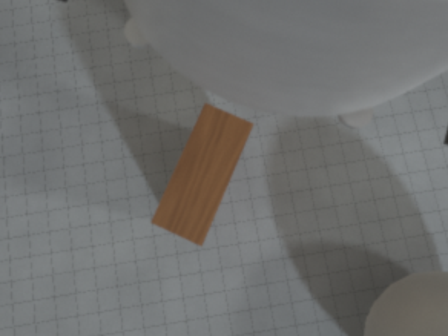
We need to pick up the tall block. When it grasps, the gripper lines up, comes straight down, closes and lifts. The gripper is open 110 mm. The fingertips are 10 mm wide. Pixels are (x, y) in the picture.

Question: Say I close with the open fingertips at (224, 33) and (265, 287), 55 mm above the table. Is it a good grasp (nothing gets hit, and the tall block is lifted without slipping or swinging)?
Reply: No.
